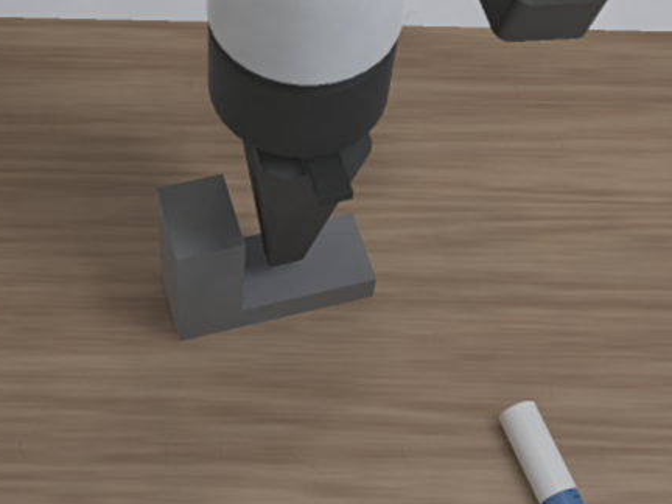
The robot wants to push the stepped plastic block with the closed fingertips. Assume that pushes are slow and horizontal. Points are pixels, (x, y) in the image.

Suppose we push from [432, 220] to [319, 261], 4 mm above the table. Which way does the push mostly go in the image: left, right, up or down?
left

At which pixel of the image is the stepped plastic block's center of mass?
[233, 263]

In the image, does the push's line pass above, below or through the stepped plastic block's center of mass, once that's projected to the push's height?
Through it

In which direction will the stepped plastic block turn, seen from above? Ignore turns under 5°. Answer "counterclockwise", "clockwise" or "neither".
neither
